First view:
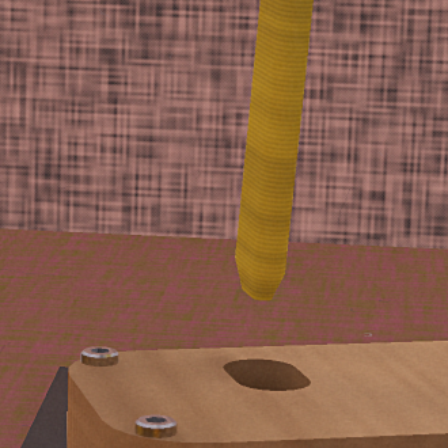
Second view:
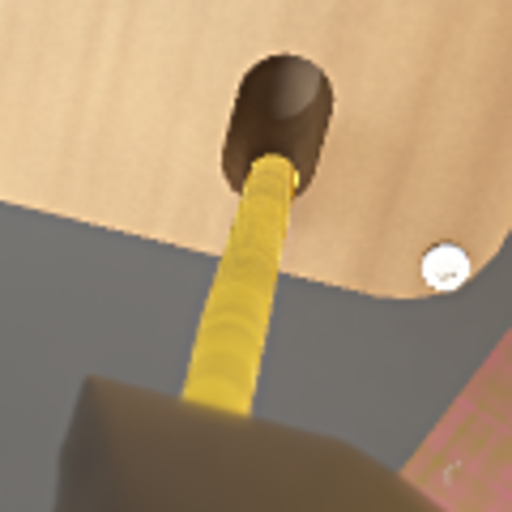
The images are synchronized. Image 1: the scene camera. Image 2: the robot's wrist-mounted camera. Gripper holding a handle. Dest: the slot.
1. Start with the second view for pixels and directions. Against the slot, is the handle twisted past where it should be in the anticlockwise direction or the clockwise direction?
anticlockwise
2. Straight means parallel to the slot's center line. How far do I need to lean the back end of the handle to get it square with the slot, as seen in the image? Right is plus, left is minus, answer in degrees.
2°
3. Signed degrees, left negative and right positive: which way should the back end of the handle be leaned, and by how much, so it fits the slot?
+2°
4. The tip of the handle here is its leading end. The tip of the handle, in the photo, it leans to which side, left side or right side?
right
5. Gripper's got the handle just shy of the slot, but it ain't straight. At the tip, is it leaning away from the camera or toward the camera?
Away
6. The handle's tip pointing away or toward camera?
away
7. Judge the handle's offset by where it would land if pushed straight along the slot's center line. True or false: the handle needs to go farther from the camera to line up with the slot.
False
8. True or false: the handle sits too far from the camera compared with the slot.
True
